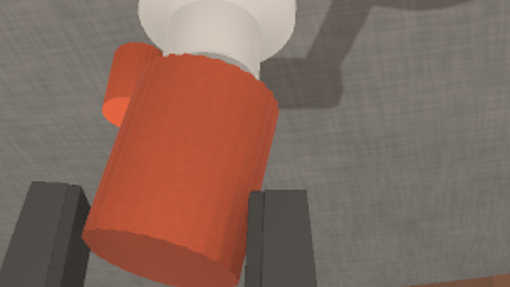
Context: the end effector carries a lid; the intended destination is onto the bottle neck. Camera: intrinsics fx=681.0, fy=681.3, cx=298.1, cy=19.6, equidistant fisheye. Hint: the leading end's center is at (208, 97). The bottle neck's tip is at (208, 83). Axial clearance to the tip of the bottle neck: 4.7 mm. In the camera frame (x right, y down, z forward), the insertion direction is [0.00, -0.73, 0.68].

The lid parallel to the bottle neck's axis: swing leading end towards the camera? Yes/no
no
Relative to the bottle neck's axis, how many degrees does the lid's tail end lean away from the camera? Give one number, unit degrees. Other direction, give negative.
6.1
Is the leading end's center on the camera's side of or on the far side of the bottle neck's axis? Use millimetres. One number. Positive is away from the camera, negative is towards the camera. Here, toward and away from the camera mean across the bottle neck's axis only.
-3
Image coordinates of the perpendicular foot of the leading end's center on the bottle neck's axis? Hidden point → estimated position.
(206, 106)
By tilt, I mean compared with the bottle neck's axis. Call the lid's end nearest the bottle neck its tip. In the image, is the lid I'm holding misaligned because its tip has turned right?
Yes
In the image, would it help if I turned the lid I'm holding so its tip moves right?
No
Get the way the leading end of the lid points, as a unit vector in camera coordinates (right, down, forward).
[0.18, -0.77, 0.62]
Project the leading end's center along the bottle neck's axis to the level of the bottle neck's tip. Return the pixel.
(211, 74)
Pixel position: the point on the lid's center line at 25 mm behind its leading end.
(165, 239)
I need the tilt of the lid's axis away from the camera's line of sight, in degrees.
60.3°
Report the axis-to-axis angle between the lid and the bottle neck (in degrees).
11.3°
